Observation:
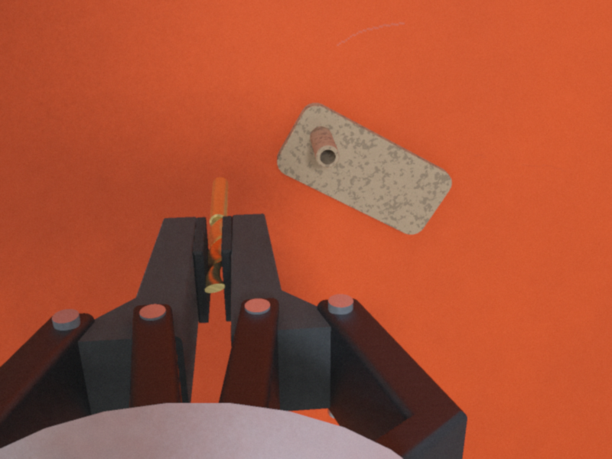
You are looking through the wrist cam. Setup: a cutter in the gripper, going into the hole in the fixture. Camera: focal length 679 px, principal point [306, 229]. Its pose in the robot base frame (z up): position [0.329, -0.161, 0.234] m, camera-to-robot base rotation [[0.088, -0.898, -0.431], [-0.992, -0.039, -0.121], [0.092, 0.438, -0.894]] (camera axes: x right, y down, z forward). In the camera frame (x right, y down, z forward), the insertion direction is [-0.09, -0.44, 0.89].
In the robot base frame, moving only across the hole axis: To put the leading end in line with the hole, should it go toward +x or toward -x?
+x

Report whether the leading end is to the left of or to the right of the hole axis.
Left

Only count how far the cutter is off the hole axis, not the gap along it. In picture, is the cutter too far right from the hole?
No

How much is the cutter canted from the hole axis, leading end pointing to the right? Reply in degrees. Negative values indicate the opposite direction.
0

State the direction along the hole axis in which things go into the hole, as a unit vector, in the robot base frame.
[0.00, 0.00, -1.00]

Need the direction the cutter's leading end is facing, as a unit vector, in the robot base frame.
[0.00, 0.00, -1.00]

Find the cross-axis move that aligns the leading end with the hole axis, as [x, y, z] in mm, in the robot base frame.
[4.9, -34.4, 0.0]

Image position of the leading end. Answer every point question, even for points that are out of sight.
[220, 183]

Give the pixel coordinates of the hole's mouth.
[327, 157]

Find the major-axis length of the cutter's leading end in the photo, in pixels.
12 px

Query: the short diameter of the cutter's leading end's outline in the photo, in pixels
11 px

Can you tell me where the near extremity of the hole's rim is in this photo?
[327, 149]

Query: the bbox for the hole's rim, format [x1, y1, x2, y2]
[320, 149, 335, 164]

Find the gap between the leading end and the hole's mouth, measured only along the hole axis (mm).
15.4 mm

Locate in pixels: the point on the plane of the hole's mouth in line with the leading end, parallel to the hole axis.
[221, 165]

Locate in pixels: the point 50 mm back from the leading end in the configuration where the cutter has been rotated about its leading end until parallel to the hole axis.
[216, 263]

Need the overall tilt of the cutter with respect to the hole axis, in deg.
0 degrees
